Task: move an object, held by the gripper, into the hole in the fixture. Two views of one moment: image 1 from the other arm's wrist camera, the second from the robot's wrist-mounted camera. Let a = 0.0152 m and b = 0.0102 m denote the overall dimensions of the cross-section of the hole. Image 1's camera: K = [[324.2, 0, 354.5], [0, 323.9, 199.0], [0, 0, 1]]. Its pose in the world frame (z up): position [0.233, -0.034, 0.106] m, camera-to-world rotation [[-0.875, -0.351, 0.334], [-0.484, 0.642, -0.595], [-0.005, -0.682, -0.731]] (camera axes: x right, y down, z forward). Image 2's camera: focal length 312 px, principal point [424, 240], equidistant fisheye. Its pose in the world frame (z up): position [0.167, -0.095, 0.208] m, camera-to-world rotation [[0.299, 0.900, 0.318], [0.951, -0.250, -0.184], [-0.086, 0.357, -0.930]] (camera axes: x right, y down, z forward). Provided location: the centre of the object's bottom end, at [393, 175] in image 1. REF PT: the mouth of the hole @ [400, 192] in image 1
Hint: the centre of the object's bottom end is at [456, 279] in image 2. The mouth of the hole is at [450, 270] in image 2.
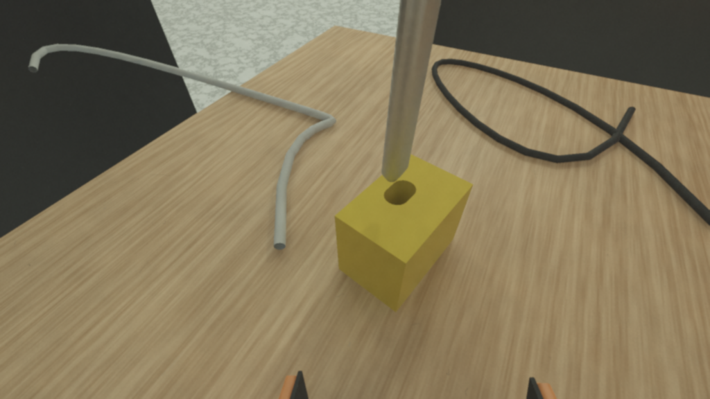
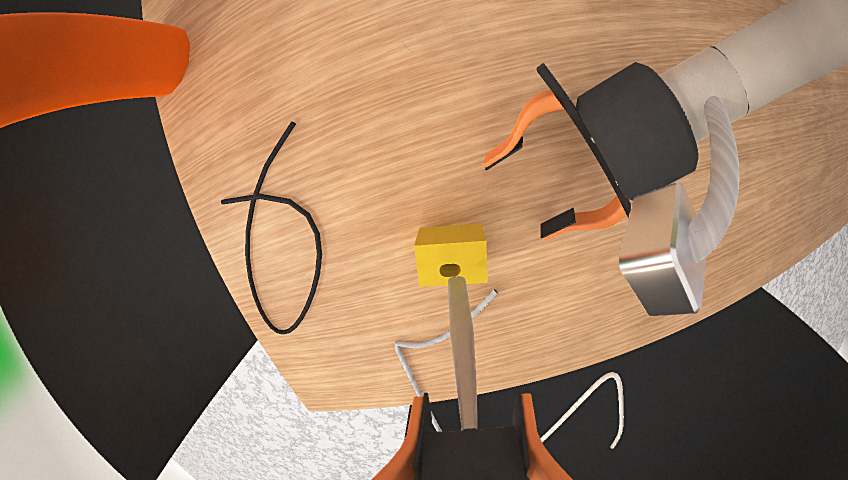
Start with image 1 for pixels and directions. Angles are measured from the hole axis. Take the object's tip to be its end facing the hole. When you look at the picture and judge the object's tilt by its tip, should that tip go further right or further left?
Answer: The tip should go further right.
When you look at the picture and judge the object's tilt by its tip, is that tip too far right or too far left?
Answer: The tip is too far left.
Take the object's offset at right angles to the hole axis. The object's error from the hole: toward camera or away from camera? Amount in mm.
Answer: Toward camera, 3.2 mm.
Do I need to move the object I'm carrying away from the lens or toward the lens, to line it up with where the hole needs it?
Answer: I need to move it away from the lens.
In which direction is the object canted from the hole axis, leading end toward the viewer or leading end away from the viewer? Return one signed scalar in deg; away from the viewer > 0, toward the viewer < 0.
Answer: 4
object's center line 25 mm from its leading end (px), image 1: [402, 121]
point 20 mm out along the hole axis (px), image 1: [405, 153]
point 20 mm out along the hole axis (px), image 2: [449, 284]
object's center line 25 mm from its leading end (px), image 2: [458, 296]
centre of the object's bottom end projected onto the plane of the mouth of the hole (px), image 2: [456, 271]
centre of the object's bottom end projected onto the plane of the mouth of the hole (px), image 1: [391, 196]
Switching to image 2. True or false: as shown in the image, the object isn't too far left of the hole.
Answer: True
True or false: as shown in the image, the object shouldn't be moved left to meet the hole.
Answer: False
